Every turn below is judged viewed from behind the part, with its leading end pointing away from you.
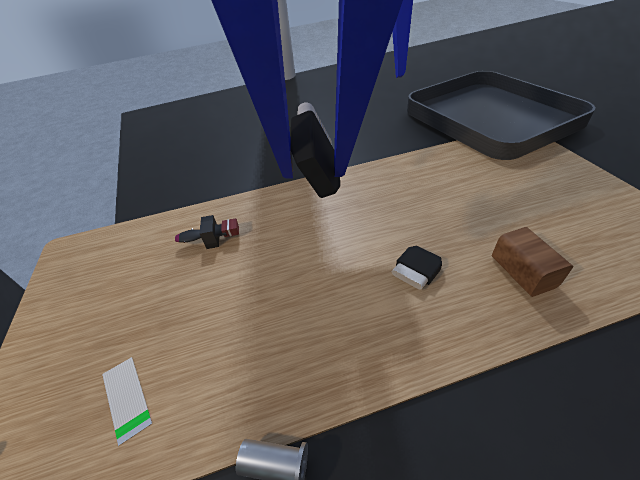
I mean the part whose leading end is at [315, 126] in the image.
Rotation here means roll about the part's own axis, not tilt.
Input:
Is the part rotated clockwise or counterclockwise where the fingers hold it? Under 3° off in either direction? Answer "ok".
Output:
counterclockwise
